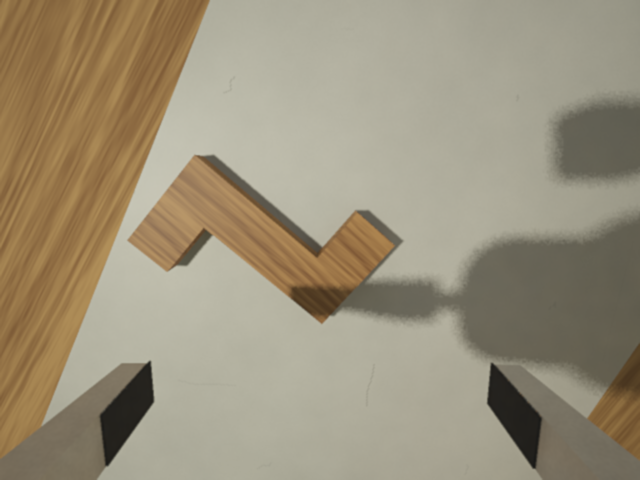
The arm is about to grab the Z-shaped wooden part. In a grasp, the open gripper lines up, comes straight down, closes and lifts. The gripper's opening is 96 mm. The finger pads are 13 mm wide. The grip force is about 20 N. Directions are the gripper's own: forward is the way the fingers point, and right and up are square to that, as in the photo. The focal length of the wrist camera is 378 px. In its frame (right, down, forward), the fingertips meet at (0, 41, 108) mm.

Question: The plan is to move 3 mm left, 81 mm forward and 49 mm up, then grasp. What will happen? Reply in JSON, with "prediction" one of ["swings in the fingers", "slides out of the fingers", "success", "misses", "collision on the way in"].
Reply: {"prediction": "collision on the way in"}

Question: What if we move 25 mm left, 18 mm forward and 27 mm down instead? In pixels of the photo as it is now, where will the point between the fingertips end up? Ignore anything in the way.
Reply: (247, 424)
